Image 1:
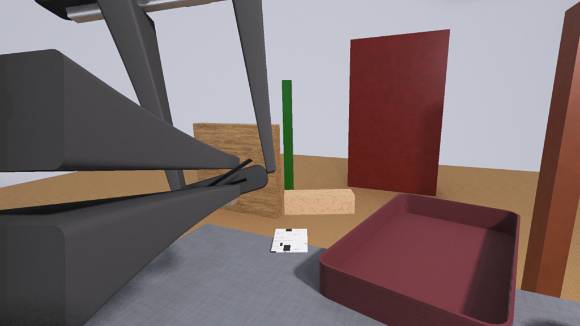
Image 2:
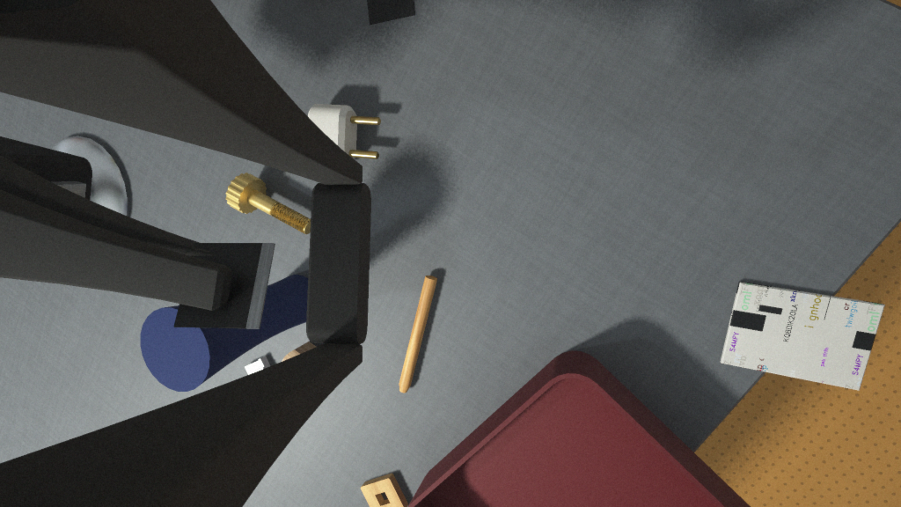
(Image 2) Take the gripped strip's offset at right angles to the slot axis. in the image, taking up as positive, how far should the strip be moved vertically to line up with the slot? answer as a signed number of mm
+8.2 mm
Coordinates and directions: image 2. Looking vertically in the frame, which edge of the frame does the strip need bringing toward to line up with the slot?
The top edge
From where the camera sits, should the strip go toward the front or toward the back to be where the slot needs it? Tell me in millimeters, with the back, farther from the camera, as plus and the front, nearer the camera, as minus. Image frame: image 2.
+5.4 mm
